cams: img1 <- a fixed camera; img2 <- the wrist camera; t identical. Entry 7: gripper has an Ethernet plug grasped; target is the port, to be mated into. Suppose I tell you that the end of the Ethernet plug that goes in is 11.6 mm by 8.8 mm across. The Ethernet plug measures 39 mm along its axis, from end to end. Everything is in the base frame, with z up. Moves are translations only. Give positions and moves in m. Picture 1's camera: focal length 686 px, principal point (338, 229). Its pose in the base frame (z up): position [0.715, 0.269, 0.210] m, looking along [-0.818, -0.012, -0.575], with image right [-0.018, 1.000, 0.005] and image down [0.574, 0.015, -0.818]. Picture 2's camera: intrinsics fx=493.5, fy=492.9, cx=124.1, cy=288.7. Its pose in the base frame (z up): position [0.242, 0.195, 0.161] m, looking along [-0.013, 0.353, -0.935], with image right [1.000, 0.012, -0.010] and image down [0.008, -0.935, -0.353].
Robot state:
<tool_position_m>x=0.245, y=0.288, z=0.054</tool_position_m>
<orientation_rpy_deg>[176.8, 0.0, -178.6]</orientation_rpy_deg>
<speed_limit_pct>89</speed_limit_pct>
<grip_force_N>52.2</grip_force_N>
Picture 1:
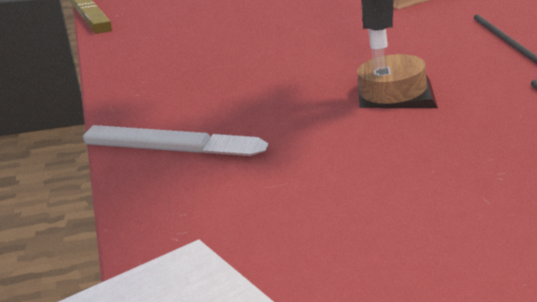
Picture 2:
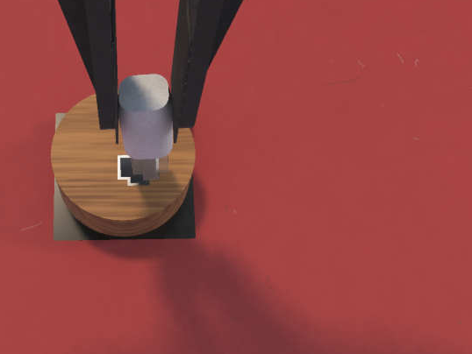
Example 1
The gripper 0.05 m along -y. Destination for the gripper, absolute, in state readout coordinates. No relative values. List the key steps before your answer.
Now at x=0.245, y=0.288, z=0.054
Move by x=0.000, y=-0.050, z=0.000
x: 0.245 + 0.000 = 0.245
y: 0.288 - 0.050 = 0.238
z: 0.054 + 0.000 = 0.054
Final answer: x=0.245, y=0.238, z=0.054

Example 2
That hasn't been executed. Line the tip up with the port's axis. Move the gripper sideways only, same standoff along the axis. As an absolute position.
x=0.241, y=0.289, z=0.054
